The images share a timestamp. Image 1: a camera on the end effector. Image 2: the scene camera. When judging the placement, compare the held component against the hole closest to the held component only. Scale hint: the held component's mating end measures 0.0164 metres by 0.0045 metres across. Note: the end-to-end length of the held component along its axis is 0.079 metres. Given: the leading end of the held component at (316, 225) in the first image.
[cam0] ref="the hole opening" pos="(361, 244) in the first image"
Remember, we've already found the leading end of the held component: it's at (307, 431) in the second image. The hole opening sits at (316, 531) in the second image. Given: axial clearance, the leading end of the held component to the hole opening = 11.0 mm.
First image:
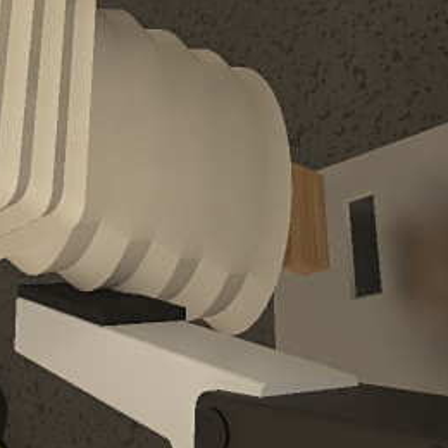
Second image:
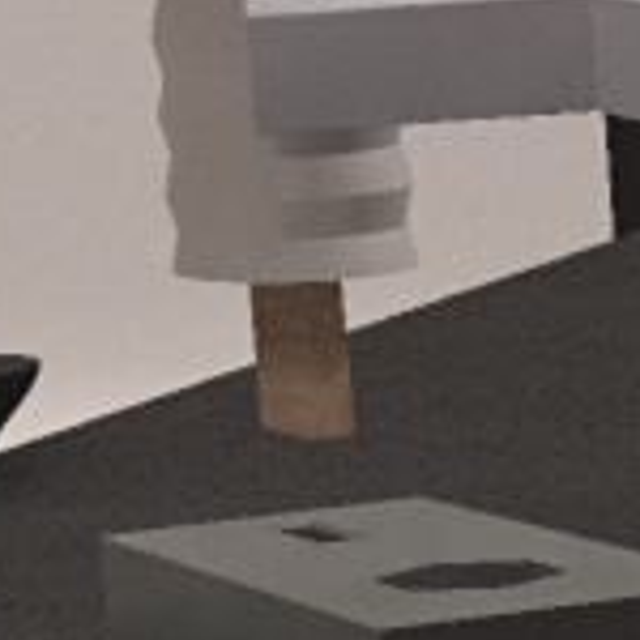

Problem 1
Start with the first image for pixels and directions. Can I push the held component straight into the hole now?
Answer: Yes. It's lined up and straight, so guide it straight in.

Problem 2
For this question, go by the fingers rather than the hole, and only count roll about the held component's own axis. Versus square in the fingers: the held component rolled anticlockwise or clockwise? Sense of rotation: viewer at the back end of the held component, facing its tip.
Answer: Anticlockwise
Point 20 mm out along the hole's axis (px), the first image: (276, 210)
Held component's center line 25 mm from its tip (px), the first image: (200, 180)
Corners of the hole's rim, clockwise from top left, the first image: (346, 201), (370, 193), (378, 290), (353, 296)
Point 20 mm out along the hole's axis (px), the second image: (302, 350)
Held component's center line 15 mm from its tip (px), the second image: (295, 296)
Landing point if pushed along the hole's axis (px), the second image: (315, 531)
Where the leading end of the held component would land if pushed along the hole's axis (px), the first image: (361, 243)
